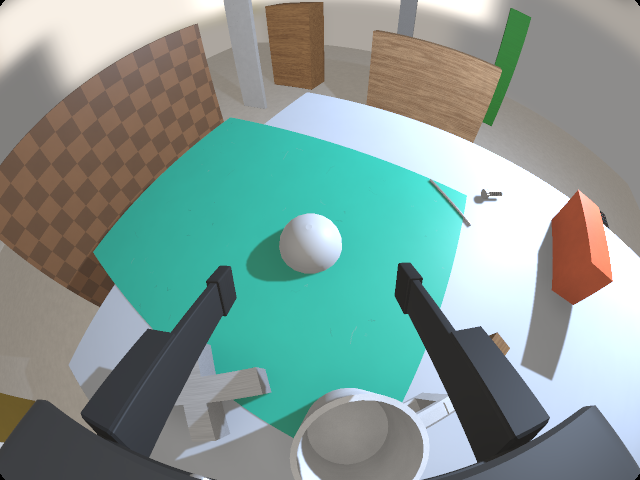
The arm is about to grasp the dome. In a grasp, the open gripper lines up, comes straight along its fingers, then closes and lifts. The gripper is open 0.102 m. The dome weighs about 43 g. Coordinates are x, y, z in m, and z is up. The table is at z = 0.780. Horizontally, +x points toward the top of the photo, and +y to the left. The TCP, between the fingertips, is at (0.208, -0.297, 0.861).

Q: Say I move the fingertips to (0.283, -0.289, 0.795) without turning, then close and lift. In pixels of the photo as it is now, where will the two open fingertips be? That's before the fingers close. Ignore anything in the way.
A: (259, 238) and (361, 236)

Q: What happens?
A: It's held firmly, and lifts cleanly.
